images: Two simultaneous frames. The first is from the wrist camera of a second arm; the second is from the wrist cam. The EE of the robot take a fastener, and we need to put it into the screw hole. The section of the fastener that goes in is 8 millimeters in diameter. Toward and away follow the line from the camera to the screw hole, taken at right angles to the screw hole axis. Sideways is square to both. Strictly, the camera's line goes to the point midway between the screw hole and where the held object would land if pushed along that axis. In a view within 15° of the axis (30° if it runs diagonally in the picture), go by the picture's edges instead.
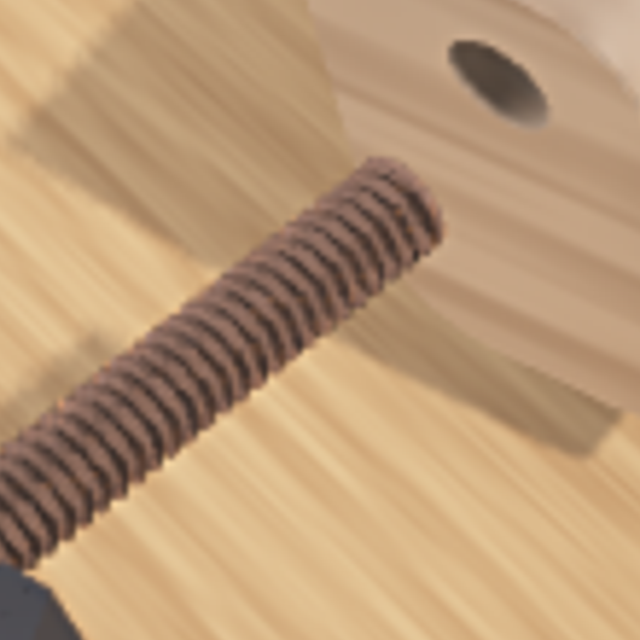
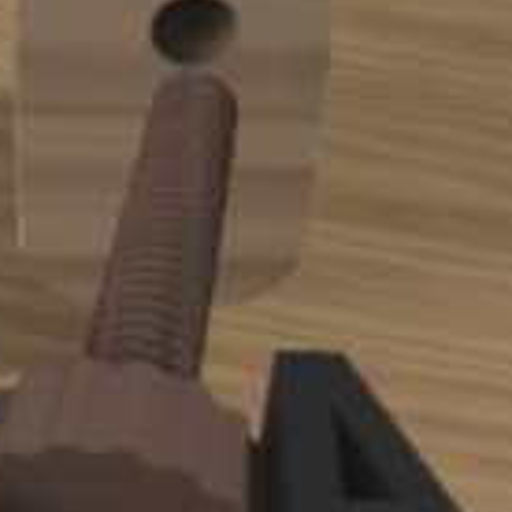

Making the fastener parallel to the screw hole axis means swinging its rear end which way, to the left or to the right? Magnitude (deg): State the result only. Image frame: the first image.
Right, 11°

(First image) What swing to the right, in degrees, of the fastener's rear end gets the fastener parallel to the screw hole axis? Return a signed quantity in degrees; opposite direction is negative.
11

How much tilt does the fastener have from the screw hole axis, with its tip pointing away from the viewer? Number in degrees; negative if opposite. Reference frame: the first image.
2

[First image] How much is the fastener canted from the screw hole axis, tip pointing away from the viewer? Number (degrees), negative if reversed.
2

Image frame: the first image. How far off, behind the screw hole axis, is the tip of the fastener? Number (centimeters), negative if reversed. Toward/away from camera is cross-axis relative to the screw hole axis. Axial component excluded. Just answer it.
0.09

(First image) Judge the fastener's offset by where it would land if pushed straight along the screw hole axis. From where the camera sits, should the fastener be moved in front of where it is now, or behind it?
in front

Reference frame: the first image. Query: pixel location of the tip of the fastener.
[407, 199]

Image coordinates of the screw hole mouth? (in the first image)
[499, 85]

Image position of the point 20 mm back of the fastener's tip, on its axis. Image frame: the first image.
[200, 363]

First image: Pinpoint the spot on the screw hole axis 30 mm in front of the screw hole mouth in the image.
[246, 388]

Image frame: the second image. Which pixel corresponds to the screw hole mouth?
[195, 32]

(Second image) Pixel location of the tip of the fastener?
[195, 106]

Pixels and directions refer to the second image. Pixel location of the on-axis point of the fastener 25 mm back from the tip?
[163, 263]

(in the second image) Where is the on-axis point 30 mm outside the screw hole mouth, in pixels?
[207, 238]

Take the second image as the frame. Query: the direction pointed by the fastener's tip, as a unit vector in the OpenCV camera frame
[0.14, -0.42, 0.90]

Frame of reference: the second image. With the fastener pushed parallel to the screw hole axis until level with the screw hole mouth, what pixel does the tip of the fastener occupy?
[191, 39]

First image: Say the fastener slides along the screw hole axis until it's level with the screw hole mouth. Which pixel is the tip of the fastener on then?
[497, 91]
